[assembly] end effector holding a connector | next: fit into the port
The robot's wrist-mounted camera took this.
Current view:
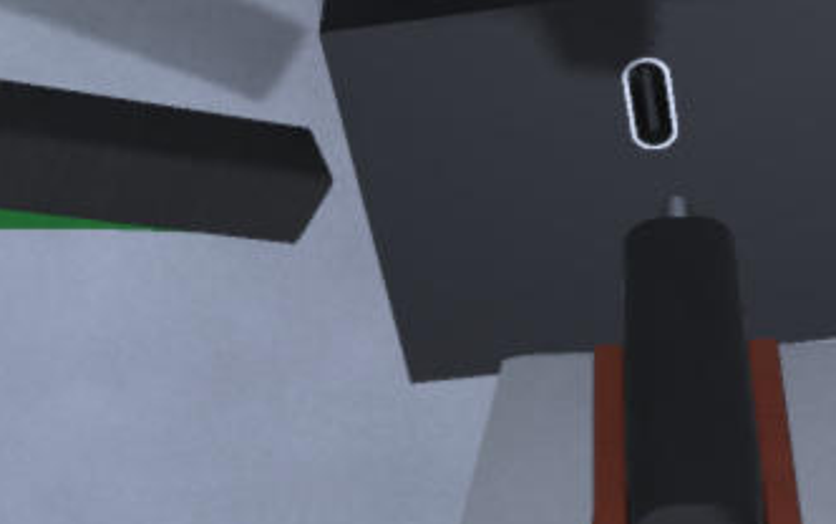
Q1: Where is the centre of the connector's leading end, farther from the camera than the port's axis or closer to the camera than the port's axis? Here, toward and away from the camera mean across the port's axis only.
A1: Closer

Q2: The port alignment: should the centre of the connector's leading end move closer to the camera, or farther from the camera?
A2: Farther

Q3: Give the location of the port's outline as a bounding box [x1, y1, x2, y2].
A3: [627, 61, 673, 145]

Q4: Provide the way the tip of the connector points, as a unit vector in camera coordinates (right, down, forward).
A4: [0.09, -0.47, 0.88]

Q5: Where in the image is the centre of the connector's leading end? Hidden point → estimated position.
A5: (678, 239)

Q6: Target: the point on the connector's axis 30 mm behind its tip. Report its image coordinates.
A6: (694, 498)

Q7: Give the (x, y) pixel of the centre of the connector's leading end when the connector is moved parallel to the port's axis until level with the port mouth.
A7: (663, 97)

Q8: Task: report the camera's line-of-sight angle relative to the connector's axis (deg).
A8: 33°

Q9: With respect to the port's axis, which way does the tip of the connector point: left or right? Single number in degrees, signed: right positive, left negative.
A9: 1

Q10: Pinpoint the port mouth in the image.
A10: (650, 104)

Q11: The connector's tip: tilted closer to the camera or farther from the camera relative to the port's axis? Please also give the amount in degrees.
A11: Farther, 7°
